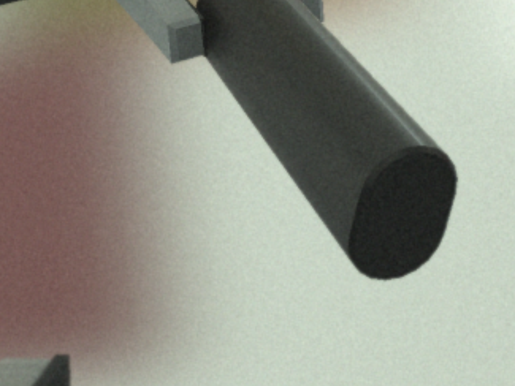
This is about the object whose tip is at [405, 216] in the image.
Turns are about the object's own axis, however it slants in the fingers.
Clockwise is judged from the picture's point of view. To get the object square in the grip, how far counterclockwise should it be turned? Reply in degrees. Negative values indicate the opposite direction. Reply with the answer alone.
+18
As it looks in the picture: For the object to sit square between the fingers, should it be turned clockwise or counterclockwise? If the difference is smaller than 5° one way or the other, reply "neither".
counterclockwise
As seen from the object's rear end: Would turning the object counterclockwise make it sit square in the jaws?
no
